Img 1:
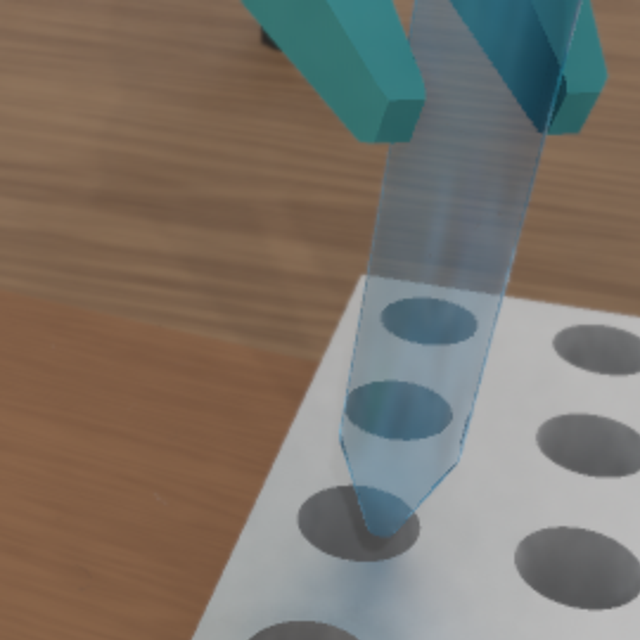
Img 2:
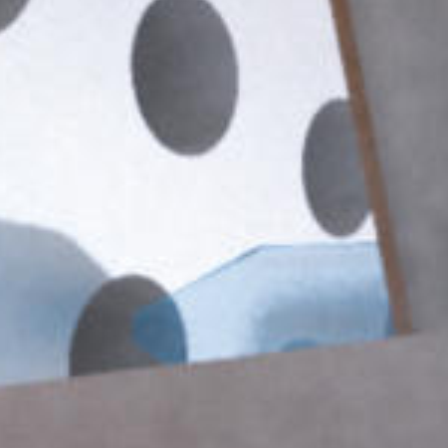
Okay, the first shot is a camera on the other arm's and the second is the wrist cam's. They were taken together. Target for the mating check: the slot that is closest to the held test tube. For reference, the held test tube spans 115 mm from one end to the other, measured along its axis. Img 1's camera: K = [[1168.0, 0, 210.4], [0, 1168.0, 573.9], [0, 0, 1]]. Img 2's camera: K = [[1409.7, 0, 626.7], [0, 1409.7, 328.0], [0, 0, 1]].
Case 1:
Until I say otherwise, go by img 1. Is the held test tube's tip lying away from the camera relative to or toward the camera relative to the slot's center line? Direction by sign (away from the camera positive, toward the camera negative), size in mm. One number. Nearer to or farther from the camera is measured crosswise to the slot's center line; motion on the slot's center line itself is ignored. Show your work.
Img 1: tip at x=381, y=527, slot at x=358, y=522
Img 2: tip at x=145, y=329, slot at x=131, y=360
Let g be the gap along the axis, d the offset away from img 1's camera, and s the offset to the right in img 1
s ≈ 4.1 mm
In img 1 it looks -0.5 mm out along the axis: 0.79 g + 0.62 d - 0.01 s = -0.5
In img 2 it looks 1.4 mm out along the axis: 0.76 g - 0.65 d + 0.02 s = 1.4
Solving: g = 0.5 mm, d = -1.4 mm
Answer: -1.4
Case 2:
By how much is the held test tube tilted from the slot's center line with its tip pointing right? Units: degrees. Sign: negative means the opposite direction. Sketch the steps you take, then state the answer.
Tip at x=381, y=527
50 mm back along its center line: x=438, y=267
If it were straight, that would be at x=419, y=263
The difference has a component of 19.2 px right
At about 6.86 px/mm, that's 19.2 / 6.86 = 2.8 mm
Its tail end leans asin(2.8 / 50) = 3° that way, so its tip points left
Answer: -3
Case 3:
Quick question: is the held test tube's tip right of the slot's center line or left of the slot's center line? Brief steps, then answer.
Tip at x=381, y=527, slot at x=358, y=522
Gap along the axis ≈ 0.5 mm
Pushed straight in, it lands at x=381, y=529
Its miss has a component of 23.4 px right
Scale that way ≈ 5.7 px/mm
Offset = 23.4 / 5.7 = 4.1 mm
Answer: right
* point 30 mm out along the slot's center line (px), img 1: x=377, y=375
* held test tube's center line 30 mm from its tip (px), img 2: x=351, y=328
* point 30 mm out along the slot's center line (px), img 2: x=335, y=375
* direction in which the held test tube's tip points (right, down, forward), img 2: [-0.94, 0.00, 0.35]
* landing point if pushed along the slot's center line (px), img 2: x=142, y=328
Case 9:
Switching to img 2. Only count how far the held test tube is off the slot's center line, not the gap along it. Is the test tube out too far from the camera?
Yes
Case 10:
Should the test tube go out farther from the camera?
No
